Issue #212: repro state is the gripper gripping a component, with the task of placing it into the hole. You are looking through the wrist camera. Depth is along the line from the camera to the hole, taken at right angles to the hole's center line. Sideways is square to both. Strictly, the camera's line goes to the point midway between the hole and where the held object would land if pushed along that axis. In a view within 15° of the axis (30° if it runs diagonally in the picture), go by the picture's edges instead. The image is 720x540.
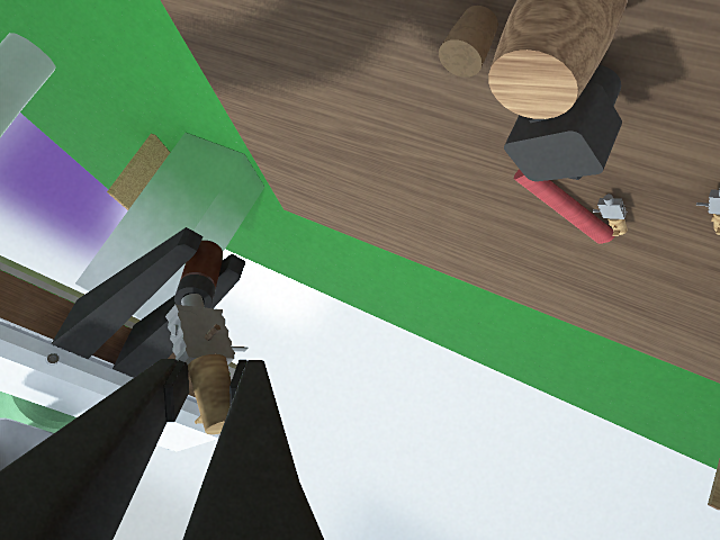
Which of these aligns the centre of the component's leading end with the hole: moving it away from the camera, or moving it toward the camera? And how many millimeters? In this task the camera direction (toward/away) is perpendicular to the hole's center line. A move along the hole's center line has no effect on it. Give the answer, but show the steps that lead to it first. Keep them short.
Tip at (191, 299), hole at (193, 301)
Gap along the axis ≈ 1.3 mm
Pushed straight in, it lands at (192, 296)
Its miss has a component of 4.5 px toward the camera
Scale that way ≈ 2.51 px/mm
Offset = 4.5 / 2.51 = 1.8 mm
=> away, 1.8 mm
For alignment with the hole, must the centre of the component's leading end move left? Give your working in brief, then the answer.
Tip at (191, 299), hole at (193, 301)
Gap along the axis ≈ 1.3 mm
Pushed straight in, it lands at (192, 296)
Its miss has a component of 2.3 px left
Scale that way ≈ 3.61 px/mm
Offset = 2.3 / 3.61 = 0.6 mm
=> no
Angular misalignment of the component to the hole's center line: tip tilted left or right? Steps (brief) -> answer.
Tip at (191, 299)
30 mm back along its center line: (214, 394)
If it were straight, that would be at (167, 383)
The difference has a component of 49.7 px right
At about 4.18 px/mm, that's 49.7 / 4.18 = 11.9 mm
Its back end leans asin(11.9 / 30) = 23° that way, so its tip points left
=> left
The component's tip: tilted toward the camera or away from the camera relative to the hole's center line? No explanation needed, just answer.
toward
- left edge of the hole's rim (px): (182, 298)
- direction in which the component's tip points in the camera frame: [-0.37, -0.78, 0.50]
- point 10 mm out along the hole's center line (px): (186, 325)
